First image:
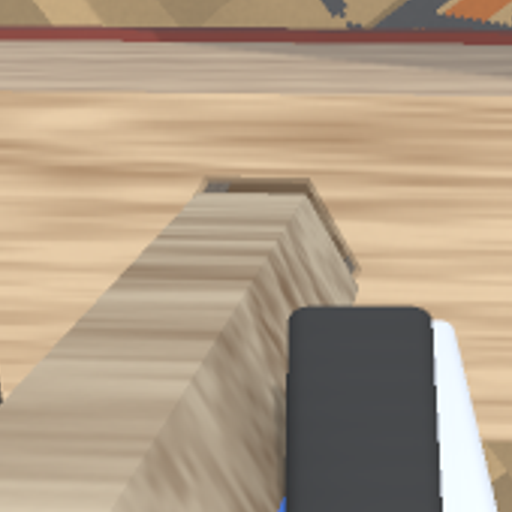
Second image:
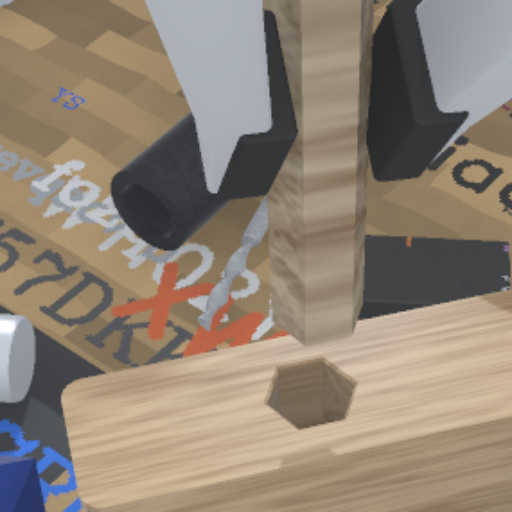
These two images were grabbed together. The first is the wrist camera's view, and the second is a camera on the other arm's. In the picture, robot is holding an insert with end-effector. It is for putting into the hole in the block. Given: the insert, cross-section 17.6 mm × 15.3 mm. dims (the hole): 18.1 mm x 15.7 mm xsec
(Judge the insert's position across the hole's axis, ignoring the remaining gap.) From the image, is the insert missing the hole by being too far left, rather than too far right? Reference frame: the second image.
No

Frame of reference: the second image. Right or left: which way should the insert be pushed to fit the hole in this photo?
It should be pushed to the left.

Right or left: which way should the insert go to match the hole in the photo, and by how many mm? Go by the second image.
Left, 1.4 mm

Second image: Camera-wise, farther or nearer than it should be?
Farther

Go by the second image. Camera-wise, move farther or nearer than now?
Nearer

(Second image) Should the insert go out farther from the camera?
No
